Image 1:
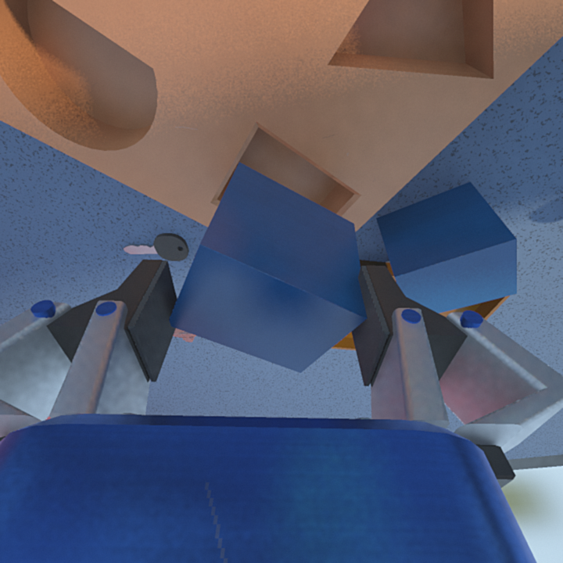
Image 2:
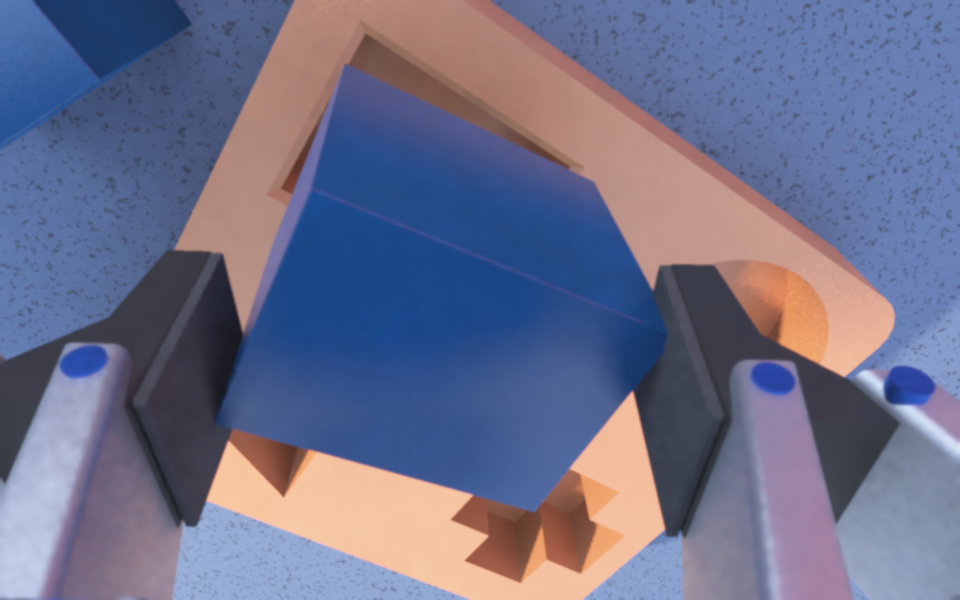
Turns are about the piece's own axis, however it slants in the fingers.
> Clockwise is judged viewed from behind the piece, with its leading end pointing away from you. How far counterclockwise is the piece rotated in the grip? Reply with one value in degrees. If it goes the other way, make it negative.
-26
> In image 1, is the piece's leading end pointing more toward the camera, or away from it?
Away
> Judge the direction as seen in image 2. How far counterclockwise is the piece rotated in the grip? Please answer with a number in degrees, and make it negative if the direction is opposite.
-26
